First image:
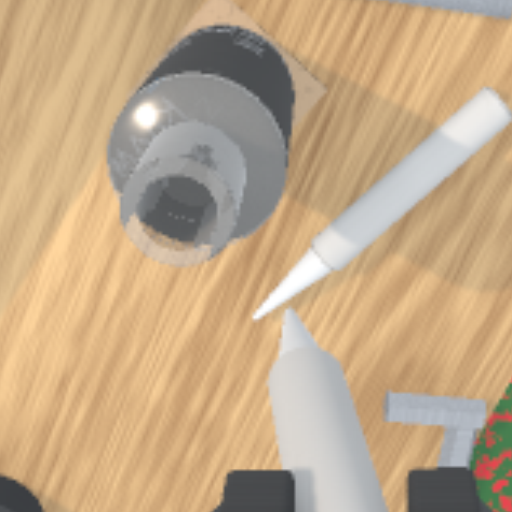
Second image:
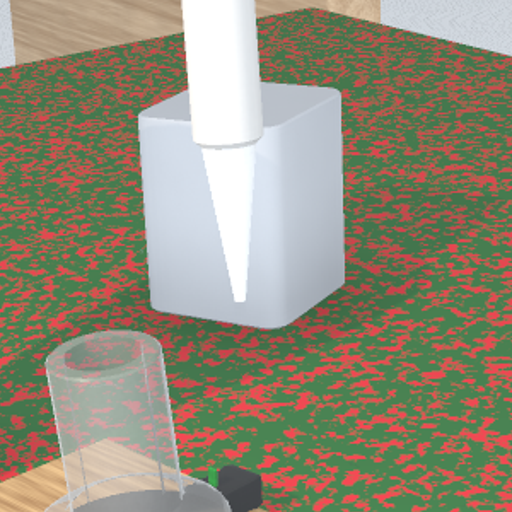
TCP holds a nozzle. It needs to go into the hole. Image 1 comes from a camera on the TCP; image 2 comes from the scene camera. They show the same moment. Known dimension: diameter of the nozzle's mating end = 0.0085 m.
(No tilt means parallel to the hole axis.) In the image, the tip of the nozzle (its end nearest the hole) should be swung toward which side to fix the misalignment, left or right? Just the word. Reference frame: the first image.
right
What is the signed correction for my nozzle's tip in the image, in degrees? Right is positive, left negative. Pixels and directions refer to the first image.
6°
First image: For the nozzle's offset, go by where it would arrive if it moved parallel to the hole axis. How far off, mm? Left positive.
-20.9 mm
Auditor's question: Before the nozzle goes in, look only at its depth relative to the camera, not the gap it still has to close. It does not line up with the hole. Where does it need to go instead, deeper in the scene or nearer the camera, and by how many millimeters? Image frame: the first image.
Nearer the camera, 12.0 mm
